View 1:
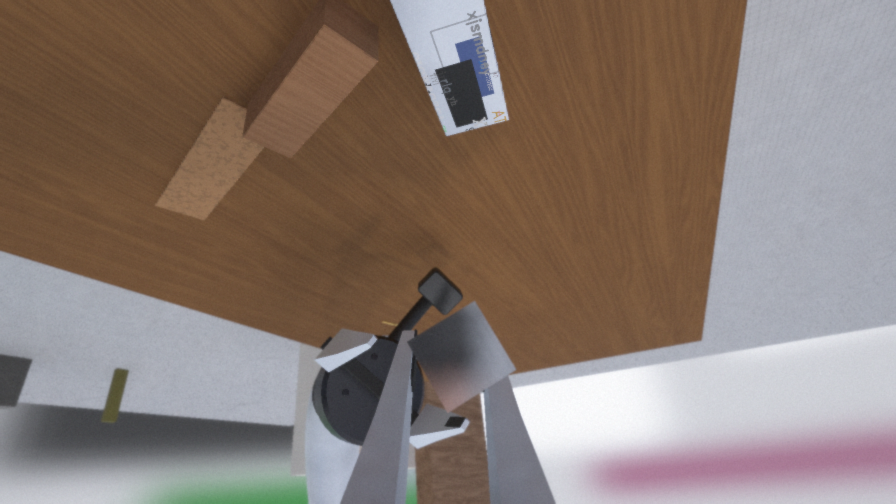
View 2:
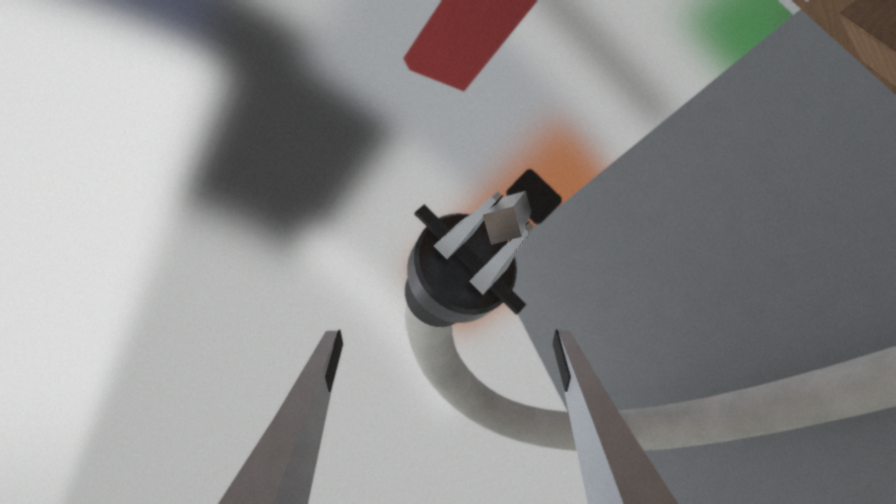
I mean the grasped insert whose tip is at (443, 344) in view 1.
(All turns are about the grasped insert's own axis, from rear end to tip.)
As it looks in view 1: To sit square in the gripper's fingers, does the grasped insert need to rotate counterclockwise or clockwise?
clockwise

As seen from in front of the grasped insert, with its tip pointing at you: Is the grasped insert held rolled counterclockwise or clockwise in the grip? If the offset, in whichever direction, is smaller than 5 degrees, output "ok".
clockwise
